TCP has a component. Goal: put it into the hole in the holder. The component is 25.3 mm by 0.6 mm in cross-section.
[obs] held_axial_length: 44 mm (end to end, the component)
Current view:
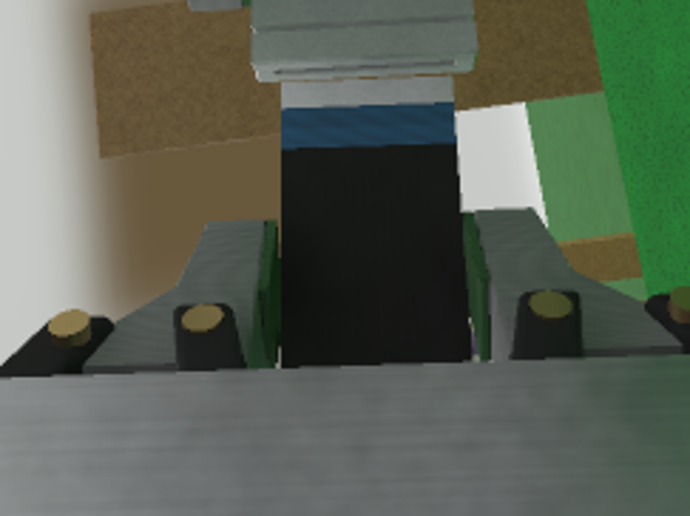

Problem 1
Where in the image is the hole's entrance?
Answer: (364, 68)
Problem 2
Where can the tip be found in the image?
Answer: (365, 79)
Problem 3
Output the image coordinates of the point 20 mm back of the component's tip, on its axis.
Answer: (370, 216)
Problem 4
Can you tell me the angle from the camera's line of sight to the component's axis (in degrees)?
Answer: 72°
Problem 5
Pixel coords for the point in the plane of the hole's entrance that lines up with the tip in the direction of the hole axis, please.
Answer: (365, 68)
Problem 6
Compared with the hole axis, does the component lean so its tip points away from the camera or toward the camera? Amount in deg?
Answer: Toward, 2°
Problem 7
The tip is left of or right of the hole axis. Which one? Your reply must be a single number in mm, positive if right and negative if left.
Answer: 0.1
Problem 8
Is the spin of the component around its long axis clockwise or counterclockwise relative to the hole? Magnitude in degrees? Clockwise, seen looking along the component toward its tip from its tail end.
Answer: Counterclockwise, 2°
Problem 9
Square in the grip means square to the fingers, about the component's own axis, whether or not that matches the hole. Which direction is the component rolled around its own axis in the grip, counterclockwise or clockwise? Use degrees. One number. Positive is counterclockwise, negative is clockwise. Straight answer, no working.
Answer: 2
